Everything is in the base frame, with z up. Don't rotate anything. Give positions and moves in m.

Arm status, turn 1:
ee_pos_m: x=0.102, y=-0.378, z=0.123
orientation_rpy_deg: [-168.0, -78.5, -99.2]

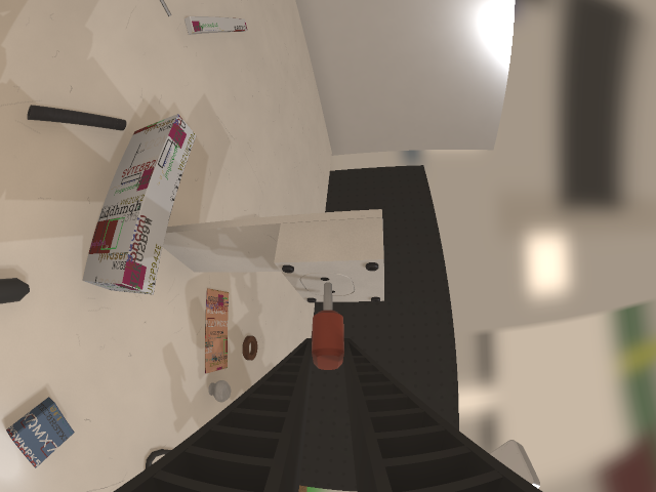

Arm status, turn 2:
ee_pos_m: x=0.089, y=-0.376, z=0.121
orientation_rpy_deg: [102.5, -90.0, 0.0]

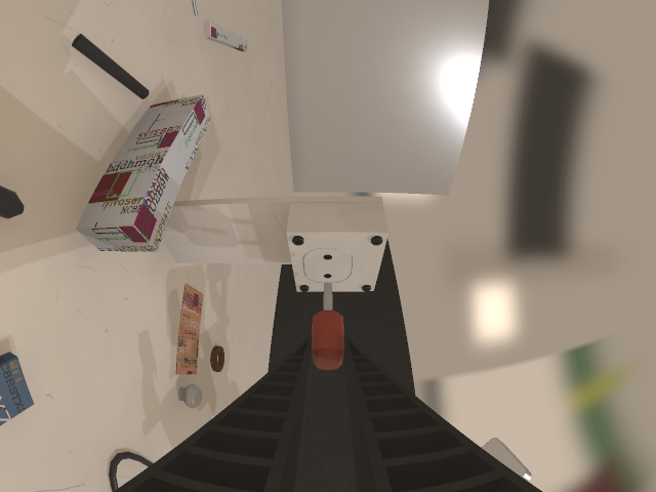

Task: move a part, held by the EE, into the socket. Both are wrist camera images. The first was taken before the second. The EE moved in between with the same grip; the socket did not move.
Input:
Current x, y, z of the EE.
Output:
x=0.089, y=-0.376, z=0.121
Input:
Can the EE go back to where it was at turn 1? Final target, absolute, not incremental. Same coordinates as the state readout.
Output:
x=0.102, y=-0.378, z=0.123
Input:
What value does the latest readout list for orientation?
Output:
[102.5, -90.0, 0.0]
